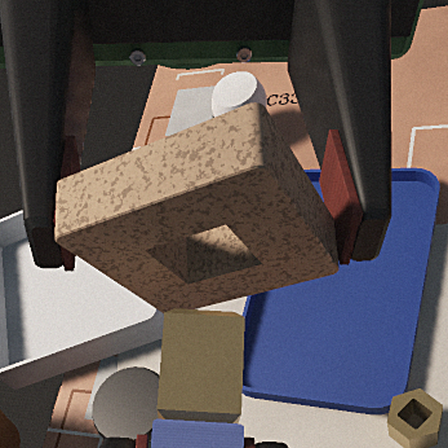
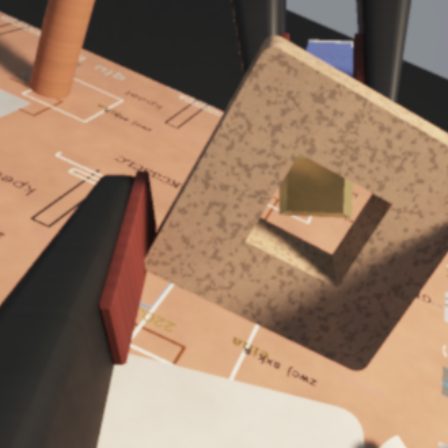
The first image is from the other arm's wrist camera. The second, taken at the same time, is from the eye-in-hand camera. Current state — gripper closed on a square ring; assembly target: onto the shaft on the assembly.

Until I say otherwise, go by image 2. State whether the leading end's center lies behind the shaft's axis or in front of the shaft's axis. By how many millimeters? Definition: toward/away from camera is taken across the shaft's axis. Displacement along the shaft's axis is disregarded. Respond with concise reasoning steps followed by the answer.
Image 2: leading end at [315, 194], shaft at [315, 186]
Image 1: leading end at [205, 257], shaft at [203, 322]
Let g be the gap along the axis, d the offset away from image 2's camera, and s the offset to the right in image 2
s ≈ 0.2 mm
In image 2 it looks 1.6 mm out along the axis: 0.38 g + 0.93 d = 1.6
In image 1 it looks 13.0 mm out along the axis: 0.92 g - 0.4 d - 0.03 s = 13.0
Solving: g = 12.6 mm, d = -3.4 mm
Answer: in front, 3.4 mm
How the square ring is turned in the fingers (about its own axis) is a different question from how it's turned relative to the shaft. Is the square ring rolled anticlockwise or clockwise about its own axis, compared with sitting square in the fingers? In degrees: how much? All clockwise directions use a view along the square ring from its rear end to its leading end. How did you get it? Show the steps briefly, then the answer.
Across its leading end, its midline runs from [209, 137] to [415, 247]
Square in the fingers, that would run from [195, 193] to [434, 195]
So it's rolled about 29° clockwise
Answer: clockwise, 29 degrees
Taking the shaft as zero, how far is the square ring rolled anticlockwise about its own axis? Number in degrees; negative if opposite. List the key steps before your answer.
Across its leading end, its midline runs from [209, 137] to [415, 247]
Matched to the shaft, that would run from [195, 193] to [434, 195]
So it's rolled about 29° clockwise
Answer: -29
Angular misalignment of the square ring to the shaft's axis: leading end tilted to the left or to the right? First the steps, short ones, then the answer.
Leading end at [315, 194]
10 mm back along its center line: [318, 217]
If it were straight, that would be at [313, 217]
The difference has a component of 5.1 px to the right
At about 5.97 px/mm, that's 5.1 / 5.97 = 0.9 mm
Its rear end leans asin(0.9 / 10) = 5° that way, so its leading end points to the left
Answer: left
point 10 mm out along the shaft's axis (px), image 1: [206, 277]
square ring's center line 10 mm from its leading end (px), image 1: [203, 213]
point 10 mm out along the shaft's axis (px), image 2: [313, 206]
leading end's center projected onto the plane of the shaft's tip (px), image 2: [318, 170]
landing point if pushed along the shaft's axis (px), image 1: [201, 315]
